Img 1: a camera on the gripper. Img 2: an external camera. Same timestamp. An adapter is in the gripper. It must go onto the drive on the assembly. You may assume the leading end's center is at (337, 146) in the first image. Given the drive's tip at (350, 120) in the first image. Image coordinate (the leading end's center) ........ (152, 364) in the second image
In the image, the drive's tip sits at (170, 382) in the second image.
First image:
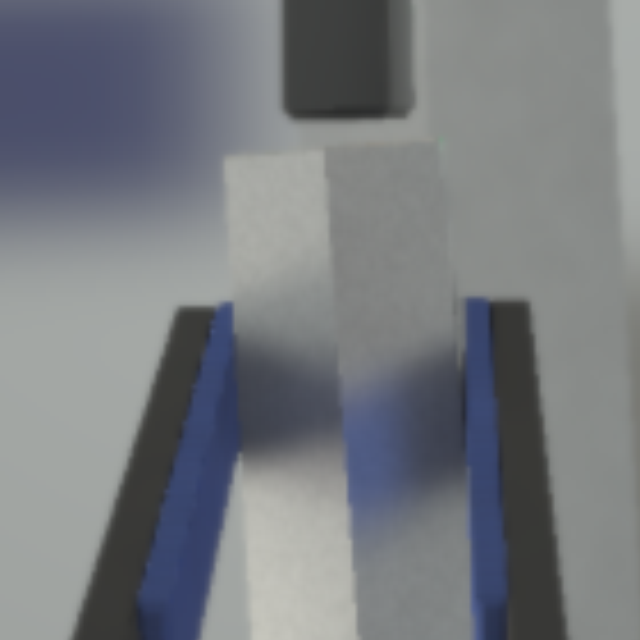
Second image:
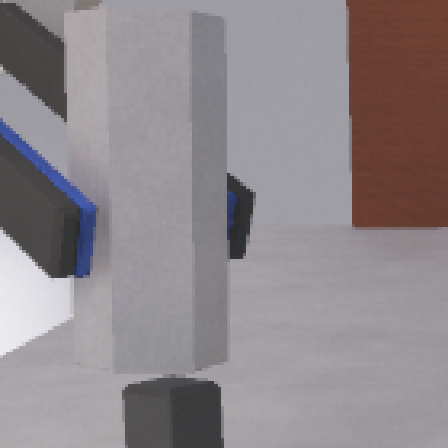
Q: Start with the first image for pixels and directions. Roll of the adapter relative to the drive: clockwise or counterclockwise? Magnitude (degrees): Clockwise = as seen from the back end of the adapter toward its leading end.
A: Clockwise, 10.4°
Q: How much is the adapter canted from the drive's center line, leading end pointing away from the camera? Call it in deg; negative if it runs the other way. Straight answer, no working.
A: 0.8
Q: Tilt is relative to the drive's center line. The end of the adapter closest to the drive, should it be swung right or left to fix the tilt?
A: It should be swung right.
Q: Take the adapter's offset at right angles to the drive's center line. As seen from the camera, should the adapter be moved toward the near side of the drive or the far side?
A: far
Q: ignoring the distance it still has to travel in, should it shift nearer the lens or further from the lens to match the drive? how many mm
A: further from the lens, 3.0 mm
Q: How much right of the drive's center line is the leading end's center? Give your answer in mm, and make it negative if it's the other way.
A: -1.1
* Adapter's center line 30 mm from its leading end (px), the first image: (365, 529)
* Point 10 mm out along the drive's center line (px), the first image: (352, 241)
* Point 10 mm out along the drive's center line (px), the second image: (166, 306)
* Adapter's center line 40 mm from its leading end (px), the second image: (146, 51)
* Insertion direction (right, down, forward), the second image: [0.02, 0.97, 0.24]
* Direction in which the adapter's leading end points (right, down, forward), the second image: [-0.02, 0.98, 0.20]
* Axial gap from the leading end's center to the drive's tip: 2.1 mm
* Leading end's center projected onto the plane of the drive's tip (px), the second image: (153, 379)
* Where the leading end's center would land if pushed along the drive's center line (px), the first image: (337, 120)
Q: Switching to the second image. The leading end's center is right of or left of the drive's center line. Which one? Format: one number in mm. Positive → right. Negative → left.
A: -2.3
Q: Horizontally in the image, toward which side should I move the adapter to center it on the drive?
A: The right.
